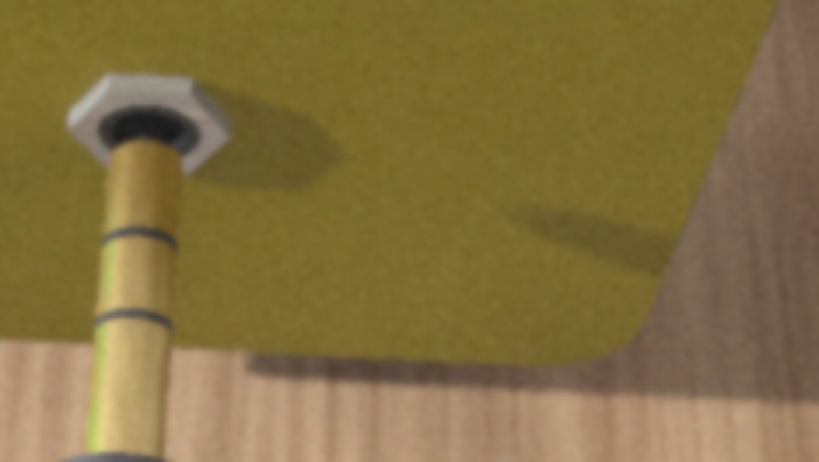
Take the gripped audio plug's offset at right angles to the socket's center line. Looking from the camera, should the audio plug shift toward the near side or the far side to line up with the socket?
Far side
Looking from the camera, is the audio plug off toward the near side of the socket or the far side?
Near side
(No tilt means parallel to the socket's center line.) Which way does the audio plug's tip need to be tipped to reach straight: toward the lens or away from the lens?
Away from the lens, by 2°.
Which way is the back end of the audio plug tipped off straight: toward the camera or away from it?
The back end is tipped away from the camera.
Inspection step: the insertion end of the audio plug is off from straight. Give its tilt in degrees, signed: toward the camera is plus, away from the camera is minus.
2°
